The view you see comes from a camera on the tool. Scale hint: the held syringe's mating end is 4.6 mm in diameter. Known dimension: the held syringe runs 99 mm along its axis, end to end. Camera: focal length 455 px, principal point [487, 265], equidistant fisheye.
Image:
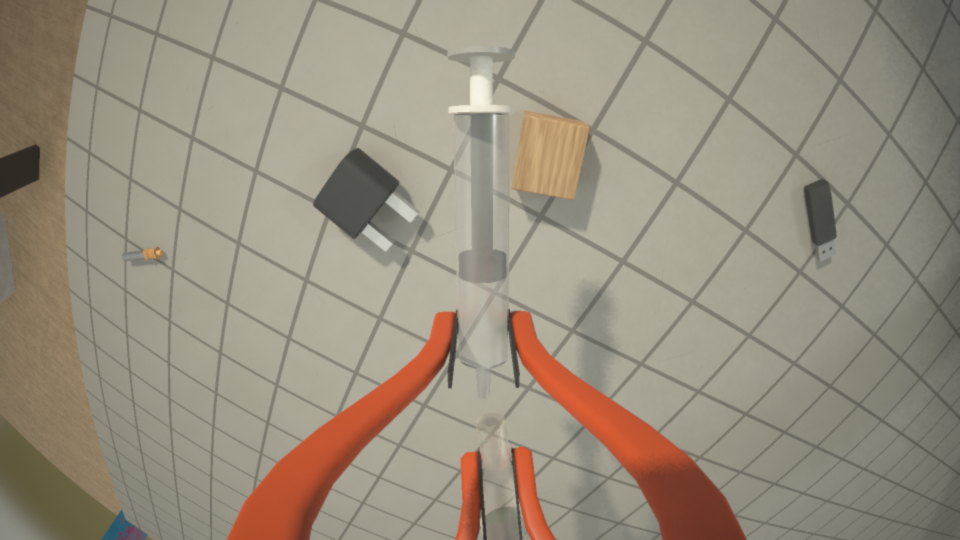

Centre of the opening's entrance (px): [490, 421]
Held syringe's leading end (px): [483, 395]
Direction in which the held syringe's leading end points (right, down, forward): [0.00, 0.96, 0.29]
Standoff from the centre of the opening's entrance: 10.9 mm
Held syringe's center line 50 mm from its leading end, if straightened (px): [462, 240]
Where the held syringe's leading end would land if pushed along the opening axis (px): [487, 422]

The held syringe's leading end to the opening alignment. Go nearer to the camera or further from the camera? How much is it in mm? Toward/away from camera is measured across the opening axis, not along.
Further, 0.4 mm

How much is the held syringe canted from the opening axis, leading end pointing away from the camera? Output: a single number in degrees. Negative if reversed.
-2

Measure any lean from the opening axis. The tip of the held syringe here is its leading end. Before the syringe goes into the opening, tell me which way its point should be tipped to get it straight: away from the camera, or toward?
Away

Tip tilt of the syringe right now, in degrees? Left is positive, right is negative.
+6°
